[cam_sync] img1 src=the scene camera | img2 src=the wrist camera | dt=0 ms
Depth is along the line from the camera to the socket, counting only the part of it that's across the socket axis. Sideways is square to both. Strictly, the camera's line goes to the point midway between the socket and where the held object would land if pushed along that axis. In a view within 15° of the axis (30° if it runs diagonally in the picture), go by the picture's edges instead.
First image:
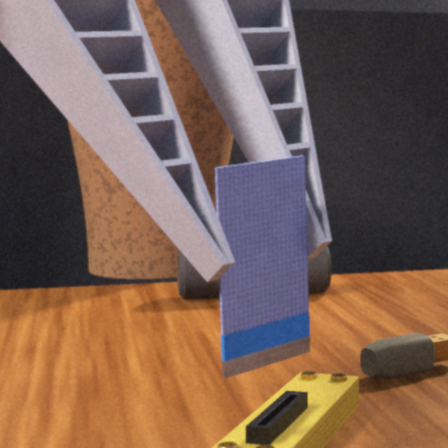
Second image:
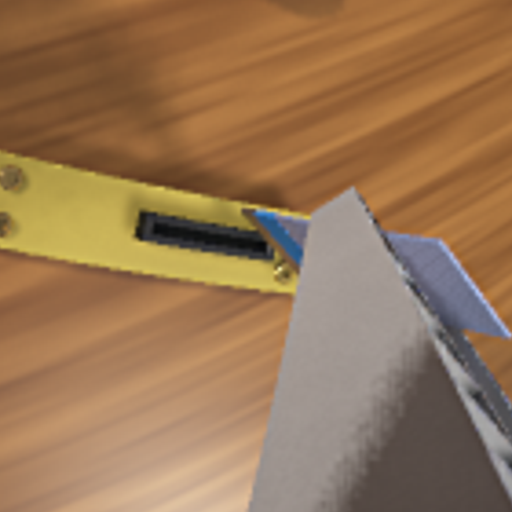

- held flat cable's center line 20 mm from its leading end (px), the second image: [350, 267]
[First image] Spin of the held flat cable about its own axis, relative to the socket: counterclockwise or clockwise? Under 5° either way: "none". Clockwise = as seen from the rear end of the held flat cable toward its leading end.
clockwise
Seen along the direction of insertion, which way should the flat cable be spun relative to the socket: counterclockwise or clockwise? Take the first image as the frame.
It should be spun counterclockwise.
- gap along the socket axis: 13 mm
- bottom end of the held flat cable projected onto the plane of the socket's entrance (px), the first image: [268, 417]
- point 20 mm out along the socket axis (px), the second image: [265, 252]
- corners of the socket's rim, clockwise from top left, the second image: [154, 223], [269, 242], [267, 252], [152, 233]
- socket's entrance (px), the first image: [278, 408]
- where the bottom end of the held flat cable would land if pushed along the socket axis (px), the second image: [246, 243]
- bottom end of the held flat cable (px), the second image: [280, 252]
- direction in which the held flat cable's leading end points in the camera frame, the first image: [0.02, 0.99, 0.12]
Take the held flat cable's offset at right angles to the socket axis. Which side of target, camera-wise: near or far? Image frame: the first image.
Near.
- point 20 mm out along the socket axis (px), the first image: [278, 326]
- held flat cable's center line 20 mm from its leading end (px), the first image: [265, 281]
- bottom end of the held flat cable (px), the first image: [267, 364]
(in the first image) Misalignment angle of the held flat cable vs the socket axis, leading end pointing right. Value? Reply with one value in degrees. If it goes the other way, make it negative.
1
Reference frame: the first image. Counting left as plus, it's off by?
2 mm
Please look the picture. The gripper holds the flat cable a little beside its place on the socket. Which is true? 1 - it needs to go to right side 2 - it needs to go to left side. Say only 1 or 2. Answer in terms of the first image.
1
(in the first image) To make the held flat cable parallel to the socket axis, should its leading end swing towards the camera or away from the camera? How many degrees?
5° towards
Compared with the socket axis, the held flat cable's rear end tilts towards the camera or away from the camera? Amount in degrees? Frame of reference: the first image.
5° towards
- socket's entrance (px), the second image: [212, 238]
